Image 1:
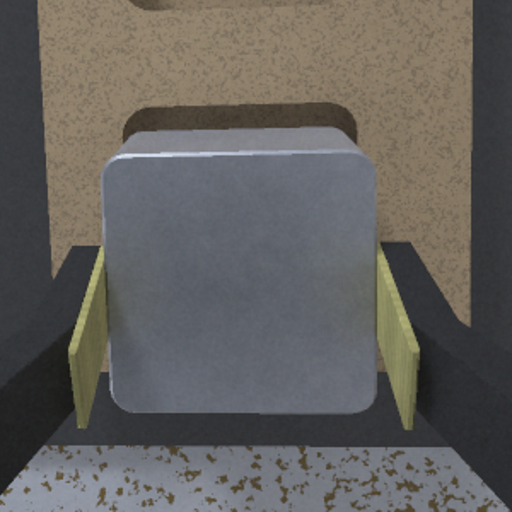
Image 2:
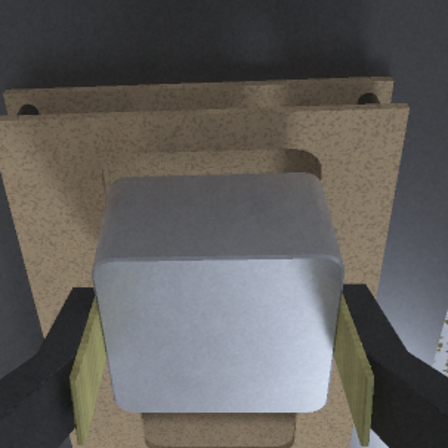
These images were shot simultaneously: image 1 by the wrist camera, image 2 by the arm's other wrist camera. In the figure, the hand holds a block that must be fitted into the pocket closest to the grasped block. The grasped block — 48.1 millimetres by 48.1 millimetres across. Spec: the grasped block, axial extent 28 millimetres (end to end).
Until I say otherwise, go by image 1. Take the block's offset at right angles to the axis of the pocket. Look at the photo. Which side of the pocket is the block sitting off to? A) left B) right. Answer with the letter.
A

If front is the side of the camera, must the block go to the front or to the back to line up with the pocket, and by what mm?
To the front, 1.9 mm.
